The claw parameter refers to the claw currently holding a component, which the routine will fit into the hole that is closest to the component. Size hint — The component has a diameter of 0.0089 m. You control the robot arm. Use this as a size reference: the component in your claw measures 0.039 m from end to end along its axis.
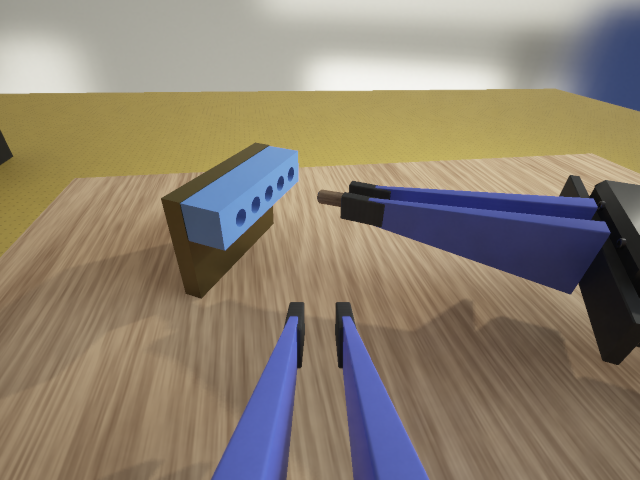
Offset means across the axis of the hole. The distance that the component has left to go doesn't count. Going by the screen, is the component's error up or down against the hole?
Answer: The error is down on the screen.

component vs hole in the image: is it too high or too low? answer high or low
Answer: low

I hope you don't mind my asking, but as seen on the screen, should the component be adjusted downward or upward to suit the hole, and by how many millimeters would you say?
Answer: Upward, 3.0 mm
